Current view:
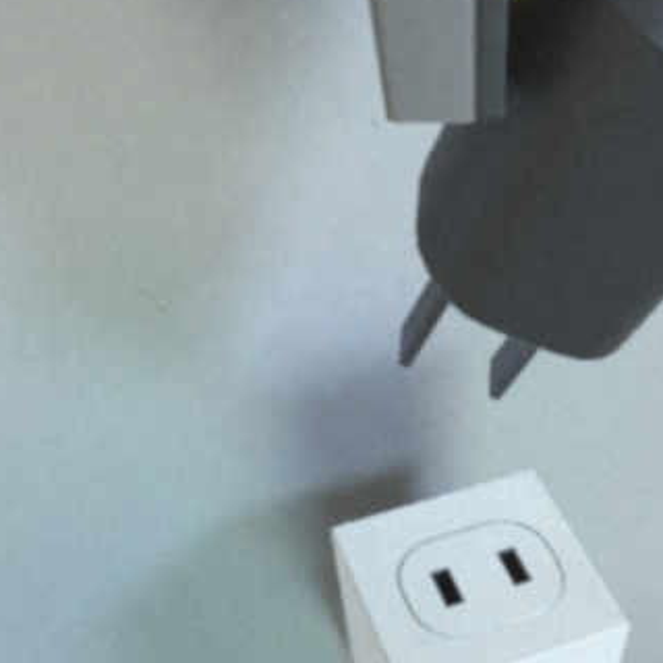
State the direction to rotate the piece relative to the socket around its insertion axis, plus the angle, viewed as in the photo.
counterclockwise, 22°
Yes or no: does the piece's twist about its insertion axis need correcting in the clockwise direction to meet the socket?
No
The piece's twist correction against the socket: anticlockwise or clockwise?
The twist correction is anticlockwise.
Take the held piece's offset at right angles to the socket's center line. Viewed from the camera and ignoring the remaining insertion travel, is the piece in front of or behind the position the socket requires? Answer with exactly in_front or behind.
in_front
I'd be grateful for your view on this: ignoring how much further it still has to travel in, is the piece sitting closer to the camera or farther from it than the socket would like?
closer
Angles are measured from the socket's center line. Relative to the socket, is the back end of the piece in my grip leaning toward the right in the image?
Yes
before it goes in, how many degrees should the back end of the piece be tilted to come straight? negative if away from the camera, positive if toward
-10°
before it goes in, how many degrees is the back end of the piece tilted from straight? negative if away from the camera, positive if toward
+10°
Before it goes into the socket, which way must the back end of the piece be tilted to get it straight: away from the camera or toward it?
The back end must be tilted 10° away from the camera.
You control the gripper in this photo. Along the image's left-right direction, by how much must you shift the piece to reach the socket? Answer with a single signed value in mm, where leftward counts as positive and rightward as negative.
-5.1 mm
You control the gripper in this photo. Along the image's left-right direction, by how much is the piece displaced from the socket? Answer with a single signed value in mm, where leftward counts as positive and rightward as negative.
+5.1 mm
